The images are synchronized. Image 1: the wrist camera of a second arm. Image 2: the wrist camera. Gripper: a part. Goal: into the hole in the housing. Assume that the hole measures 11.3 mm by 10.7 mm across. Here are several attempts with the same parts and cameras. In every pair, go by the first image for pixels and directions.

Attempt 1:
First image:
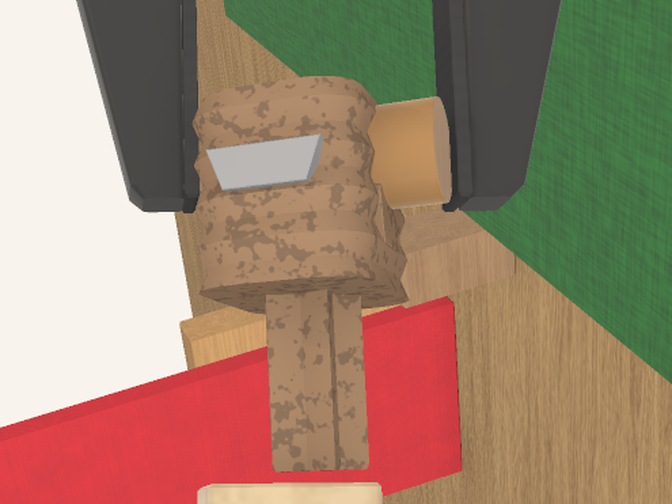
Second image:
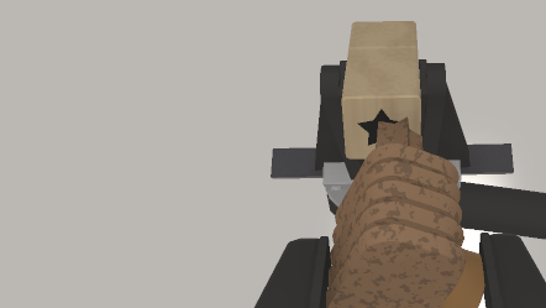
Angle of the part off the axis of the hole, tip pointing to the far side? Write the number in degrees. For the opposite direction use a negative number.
2

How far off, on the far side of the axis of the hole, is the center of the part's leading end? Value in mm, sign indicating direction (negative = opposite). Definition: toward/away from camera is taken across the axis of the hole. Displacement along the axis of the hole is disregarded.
0.4

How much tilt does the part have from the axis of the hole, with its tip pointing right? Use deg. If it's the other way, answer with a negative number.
1
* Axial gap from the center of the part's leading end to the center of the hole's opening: 1.5 mm

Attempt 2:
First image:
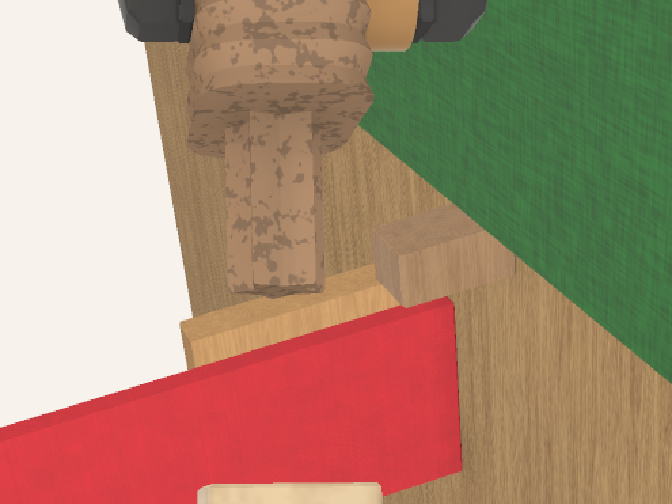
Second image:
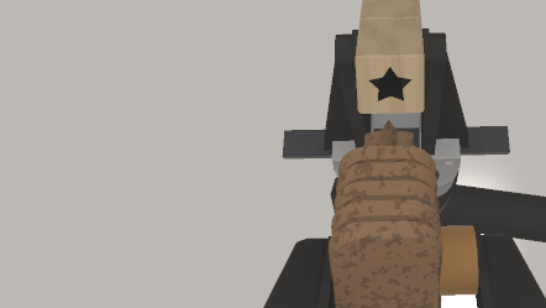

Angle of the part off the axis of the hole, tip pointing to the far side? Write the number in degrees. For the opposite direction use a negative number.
0

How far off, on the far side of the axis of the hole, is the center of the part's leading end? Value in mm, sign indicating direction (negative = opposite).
0.0

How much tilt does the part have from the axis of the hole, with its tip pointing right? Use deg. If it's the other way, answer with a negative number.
0
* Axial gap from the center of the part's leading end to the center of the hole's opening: 21.1 mm

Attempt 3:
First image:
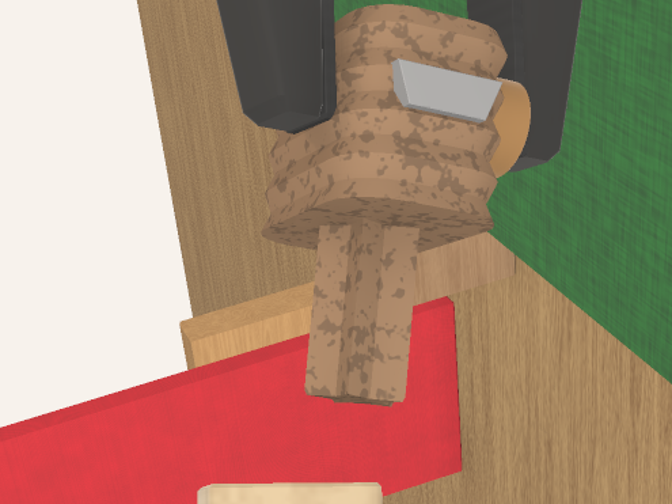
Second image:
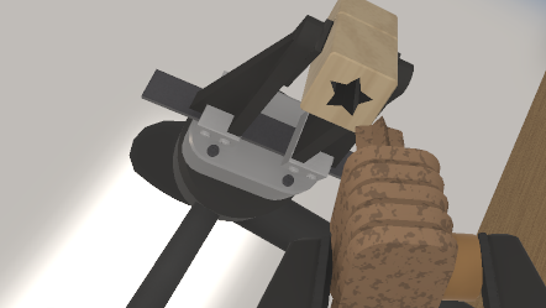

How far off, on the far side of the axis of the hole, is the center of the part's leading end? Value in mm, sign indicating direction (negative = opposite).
1.2

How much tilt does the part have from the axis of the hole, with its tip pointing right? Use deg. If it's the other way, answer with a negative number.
-7
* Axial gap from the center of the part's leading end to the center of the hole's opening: 9.1 mm

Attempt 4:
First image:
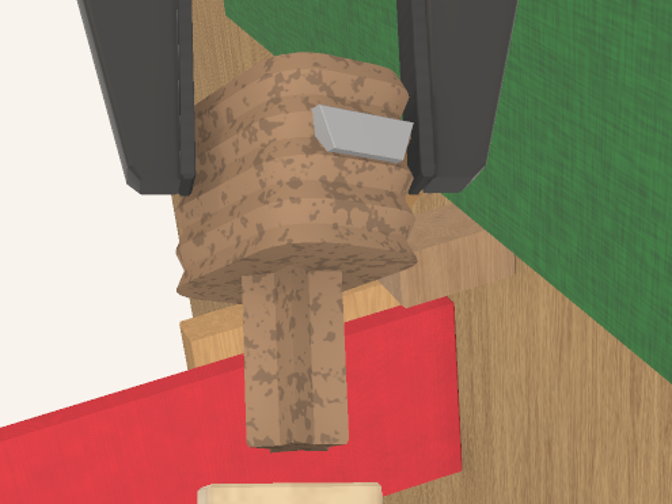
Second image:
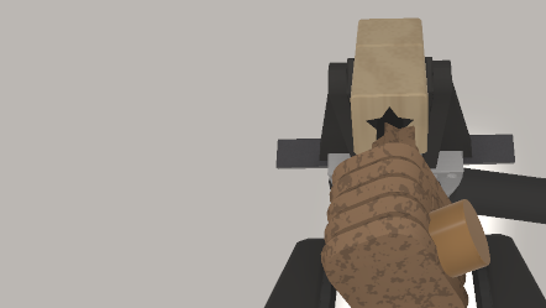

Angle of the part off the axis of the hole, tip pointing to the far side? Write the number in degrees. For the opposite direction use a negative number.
-3

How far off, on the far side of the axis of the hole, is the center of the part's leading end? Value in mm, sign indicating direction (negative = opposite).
-0.1

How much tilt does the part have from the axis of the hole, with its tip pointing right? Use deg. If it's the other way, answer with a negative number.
1
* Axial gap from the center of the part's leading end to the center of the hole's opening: 4.0 mm

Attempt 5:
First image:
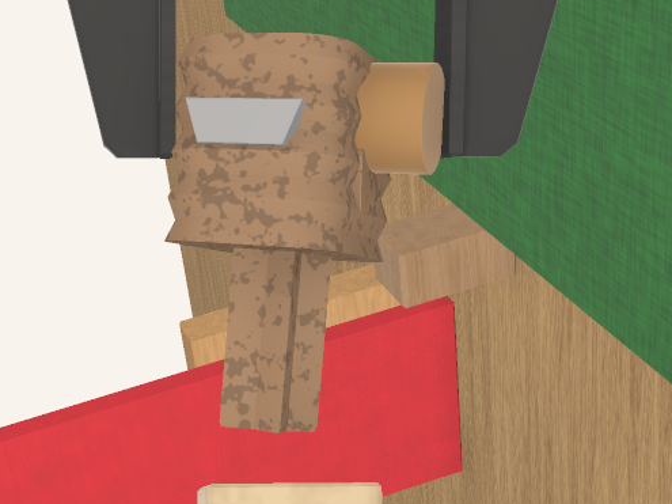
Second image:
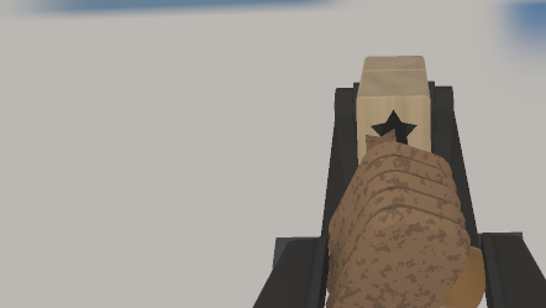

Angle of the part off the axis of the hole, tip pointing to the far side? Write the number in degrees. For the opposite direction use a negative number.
9

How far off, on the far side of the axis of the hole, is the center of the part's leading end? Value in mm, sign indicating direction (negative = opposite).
-1.1

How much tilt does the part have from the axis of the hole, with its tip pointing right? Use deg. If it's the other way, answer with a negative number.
-6
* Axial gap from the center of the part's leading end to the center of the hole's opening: 6.2 mm

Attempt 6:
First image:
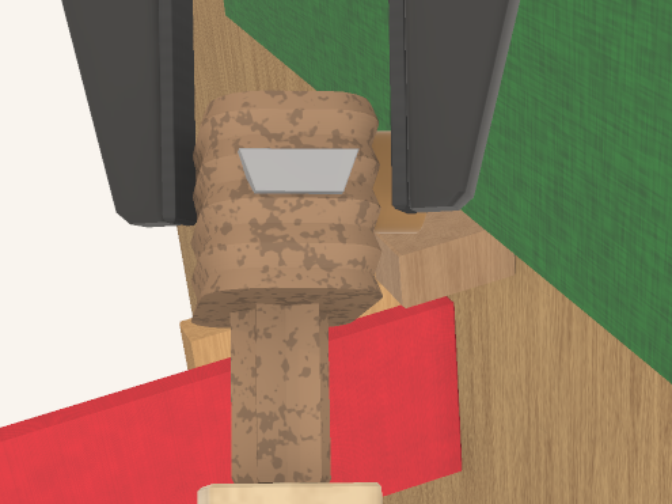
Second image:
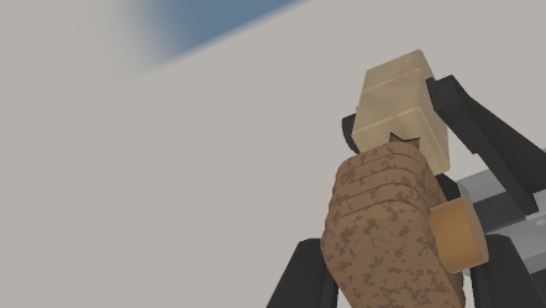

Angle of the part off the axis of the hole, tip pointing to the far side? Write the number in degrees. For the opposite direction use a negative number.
0

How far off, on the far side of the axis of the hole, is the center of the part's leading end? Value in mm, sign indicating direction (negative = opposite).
-0.1

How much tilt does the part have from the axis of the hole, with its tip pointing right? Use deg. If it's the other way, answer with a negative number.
-1
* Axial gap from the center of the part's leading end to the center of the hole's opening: 0.2 mm
